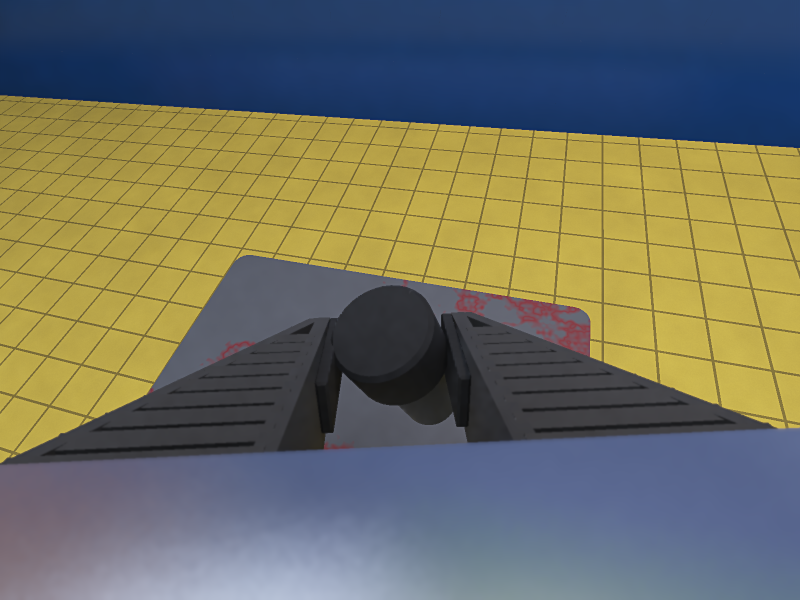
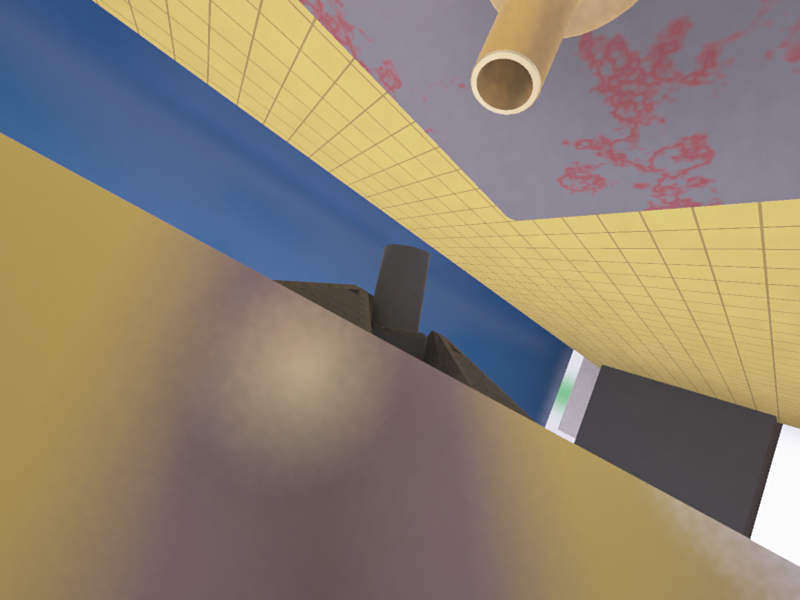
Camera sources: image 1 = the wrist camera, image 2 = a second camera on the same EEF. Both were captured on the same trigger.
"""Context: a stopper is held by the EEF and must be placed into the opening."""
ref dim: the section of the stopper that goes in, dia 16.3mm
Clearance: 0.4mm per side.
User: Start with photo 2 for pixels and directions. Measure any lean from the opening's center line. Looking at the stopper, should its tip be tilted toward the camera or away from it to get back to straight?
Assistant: away
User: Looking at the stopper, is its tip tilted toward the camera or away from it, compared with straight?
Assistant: toward
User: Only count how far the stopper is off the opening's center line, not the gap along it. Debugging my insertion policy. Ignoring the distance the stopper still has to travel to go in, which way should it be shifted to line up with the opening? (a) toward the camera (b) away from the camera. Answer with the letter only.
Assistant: a
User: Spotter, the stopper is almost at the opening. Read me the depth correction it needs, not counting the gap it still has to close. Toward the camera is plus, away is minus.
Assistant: +14 mm
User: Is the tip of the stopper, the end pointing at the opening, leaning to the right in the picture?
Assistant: No
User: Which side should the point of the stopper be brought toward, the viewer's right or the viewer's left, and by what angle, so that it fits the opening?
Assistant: The viewer's right, 13°
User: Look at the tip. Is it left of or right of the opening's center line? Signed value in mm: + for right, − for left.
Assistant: -7
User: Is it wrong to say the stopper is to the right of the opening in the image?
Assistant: Yes
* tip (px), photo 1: (430, 398)
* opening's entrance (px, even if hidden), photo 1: (432, 499)
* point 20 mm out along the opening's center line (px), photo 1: (430, 485)
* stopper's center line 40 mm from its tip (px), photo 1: (379, 329)
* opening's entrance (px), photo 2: (503, 86)
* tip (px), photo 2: (407, 251)
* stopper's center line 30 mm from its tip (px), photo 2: (390, 341)
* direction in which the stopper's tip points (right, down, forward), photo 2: [0.19, -0.98, 0.06]
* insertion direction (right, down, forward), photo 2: [0.40, -0.91, 0.10]
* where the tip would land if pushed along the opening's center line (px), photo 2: (470, 111)
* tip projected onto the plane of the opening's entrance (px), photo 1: (435, 455)
